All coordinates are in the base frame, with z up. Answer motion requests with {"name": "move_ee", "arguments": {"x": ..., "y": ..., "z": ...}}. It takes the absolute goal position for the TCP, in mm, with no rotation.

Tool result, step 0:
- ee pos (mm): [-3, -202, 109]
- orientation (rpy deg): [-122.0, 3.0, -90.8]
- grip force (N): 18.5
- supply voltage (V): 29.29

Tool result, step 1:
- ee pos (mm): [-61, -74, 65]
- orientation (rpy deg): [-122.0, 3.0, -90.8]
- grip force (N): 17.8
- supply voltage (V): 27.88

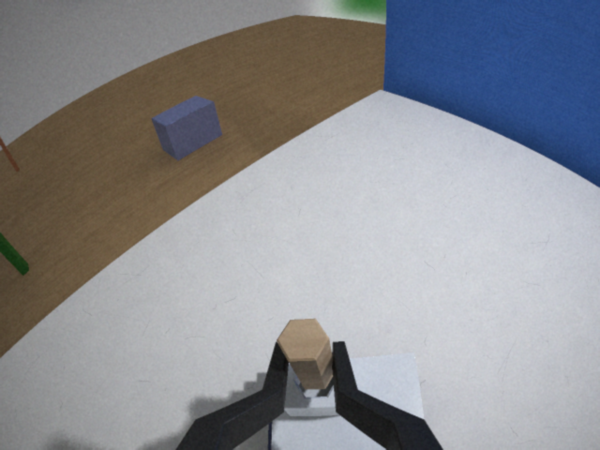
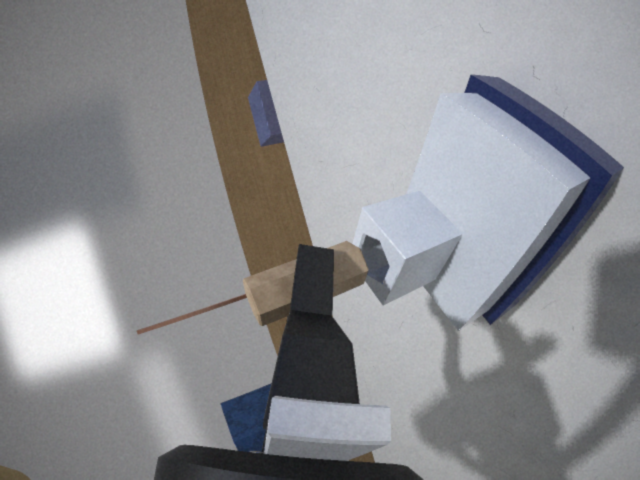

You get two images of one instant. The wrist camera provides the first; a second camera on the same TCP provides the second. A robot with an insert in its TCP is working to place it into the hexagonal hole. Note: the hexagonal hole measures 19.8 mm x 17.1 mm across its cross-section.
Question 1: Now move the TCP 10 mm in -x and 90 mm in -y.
{"name": "move_ee", "arguments": {"x": -71, "y": -164, "z": 65}}
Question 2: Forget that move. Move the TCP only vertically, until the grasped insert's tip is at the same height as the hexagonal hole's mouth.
{"name": "move_ee", "arguments": {"x": -61, "y": -74, "z": 58}}
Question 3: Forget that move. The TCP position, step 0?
[-3, -202, 109]
